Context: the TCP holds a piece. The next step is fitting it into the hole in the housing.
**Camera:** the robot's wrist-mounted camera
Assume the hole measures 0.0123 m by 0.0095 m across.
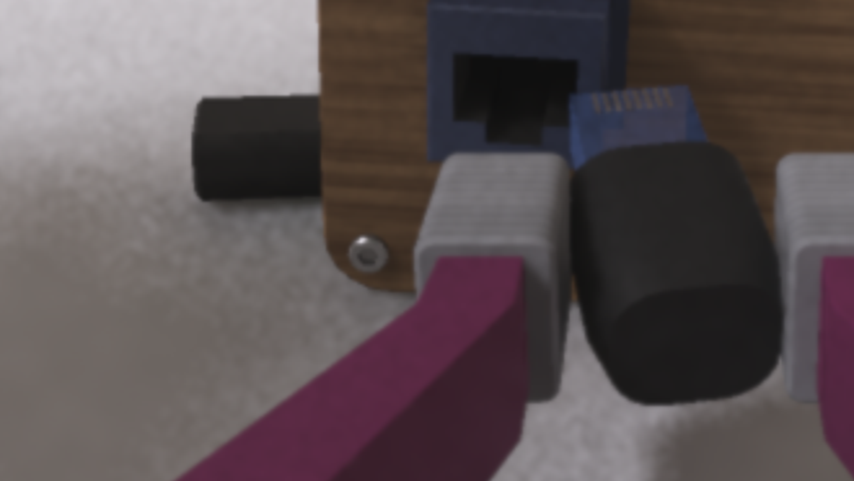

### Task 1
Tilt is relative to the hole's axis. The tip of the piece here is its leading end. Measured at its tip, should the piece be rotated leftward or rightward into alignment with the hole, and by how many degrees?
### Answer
Rightward, 12°

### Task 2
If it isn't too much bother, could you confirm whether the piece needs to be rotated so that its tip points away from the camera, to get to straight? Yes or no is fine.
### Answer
Yes

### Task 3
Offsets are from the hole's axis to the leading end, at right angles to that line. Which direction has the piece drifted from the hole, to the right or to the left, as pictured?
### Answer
It has drifted to the right.

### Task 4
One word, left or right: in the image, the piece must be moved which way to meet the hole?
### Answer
left

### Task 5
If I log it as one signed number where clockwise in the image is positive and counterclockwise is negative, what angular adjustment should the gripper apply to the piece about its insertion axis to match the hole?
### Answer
4°

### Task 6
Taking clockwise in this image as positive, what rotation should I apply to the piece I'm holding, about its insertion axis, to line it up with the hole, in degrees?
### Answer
+4°

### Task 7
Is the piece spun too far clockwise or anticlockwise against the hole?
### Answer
anticlockwise
